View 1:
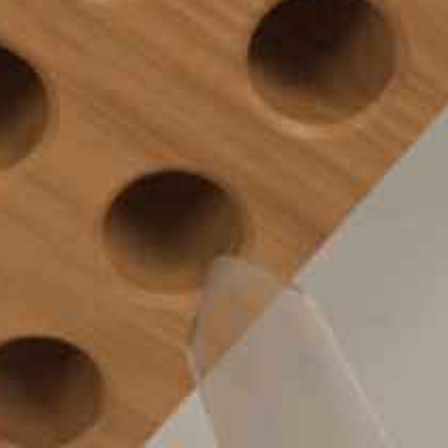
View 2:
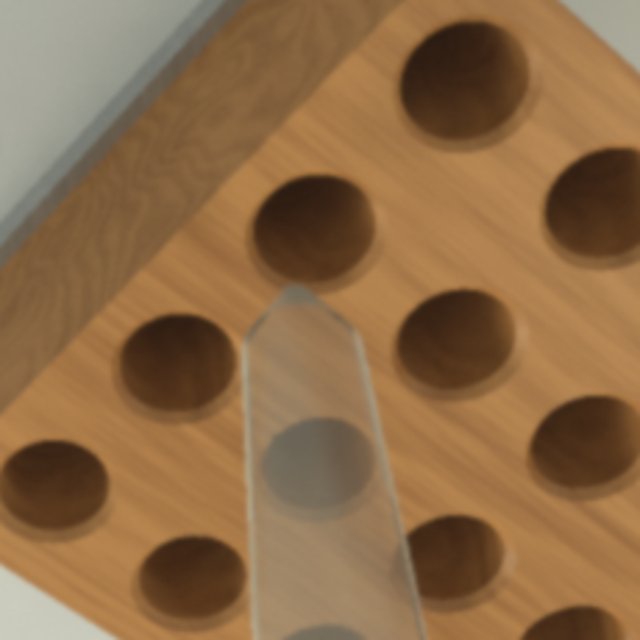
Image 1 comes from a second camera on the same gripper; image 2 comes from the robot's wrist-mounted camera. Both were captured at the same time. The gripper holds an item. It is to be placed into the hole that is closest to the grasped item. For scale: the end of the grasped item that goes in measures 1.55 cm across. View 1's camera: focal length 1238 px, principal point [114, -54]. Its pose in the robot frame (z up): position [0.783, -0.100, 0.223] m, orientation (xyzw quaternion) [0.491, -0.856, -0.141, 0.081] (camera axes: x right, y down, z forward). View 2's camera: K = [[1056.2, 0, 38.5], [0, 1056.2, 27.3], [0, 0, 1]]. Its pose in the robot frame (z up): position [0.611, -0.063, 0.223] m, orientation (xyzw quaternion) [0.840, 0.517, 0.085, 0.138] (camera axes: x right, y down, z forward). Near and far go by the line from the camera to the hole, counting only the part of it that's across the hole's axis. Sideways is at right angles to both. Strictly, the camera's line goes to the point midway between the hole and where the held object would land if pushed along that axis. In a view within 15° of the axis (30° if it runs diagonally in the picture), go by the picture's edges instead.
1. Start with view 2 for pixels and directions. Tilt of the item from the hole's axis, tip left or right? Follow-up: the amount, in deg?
right, 8 degrees
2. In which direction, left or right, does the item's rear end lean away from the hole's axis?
left
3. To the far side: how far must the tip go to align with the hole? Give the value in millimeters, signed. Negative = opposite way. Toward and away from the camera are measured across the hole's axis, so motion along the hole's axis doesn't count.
-0.3
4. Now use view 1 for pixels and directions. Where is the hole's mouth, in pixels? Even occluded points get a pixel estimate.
[173, 239]
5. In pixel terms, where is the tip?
[224, 269]
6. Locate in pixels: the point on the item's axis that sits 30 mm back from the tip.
[297, 436]
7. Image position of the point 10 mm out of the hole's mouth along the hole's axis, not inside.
[176, 283]
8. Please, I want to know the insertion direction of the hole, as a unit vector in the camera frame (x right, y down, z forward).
[0.00, -0.32, 0.95]
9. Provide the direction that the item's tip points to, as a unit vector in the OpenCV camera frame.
[-0.16, -0.30, 0.94]
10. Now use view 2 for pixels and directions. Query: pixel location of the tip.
[295, 296]
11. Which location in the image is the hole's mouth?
[316, 233]
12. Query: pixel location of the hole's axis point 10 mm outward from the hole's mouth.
[334, 269]
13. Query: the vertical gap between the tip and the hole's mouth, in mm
12.1 mm
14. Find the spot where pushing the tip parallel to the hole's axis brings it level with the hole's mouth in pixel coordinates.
[276, 251]
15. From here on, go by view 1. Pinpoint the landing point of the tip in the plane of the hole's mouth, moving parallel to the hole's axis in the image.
[216, 216]
